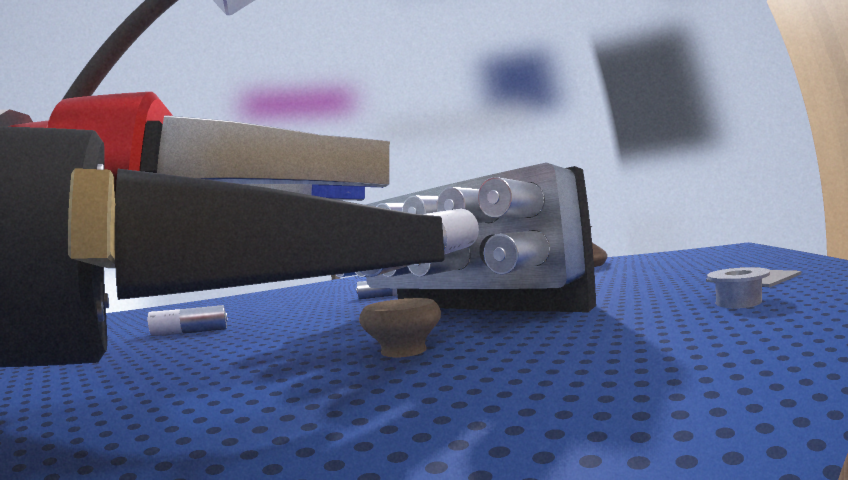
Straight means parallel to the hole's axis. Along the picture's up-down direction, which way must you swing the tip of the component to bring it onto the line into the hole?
Downward

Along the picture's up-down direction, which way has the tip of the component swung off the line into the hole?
Upward

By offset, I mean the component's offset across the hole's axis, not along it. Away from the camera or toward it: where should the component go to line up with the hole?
Away from it

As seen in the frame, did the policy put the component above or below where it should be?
Above

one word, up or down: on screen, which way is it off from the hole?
up

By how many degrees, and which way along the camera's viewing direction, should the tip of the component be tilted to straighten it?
4° toward the camera
